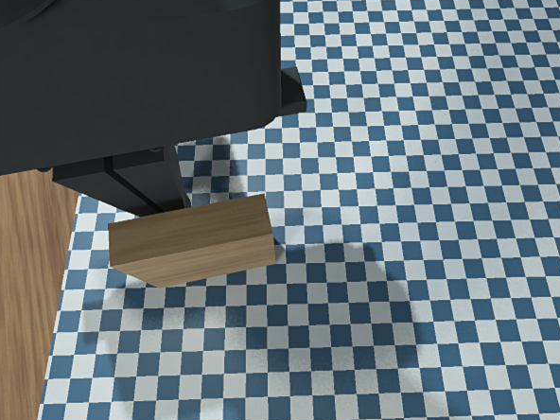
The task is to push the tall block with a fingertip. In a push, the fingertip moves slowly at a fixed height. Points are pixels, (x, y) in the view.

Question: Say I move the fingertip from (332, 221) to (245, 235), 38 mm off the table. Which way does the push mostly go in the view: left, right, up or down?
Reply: left

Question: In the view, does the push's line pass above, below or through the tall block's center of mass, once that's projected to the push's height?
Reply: Through it

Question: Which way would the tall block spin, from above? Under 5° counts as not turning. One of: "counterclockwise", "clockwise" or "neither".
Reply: neither
